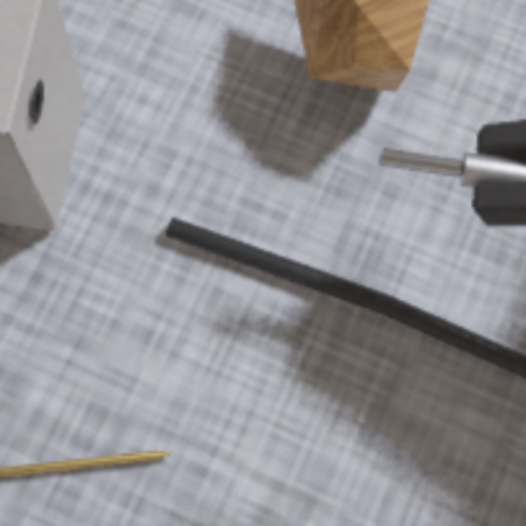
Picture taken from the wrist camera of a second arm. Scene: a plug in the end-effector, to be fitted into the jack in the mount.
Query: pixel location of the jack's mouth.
(37, 102)
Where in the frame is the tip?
(379, 156)
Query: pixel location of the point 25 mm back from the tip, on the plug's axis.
(495, 173)
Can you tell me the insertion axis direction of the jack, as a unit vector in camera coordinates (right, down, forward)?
[-0.99, -0.15, 0.02]
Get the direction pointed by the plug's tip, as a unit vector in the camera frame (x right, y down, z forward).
[-0.99, -0.15, 0.02]
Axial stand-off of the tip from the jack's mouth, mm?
74.2 mm
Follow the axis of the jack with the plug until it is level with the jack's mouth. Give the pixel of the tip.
(39, 105)
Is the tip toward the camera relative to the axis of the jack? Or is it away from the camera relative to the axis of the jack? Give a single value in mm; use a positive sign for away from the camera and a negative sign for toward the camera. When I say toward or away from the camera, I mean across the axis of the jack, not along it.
1.5
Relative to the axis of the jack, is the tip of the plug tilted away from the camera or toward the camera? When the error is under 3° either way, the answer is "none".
none
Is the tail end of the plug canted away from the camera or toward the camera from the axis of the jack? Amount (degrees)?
0°
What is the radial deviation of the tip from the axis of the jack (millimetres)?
1.7 mm
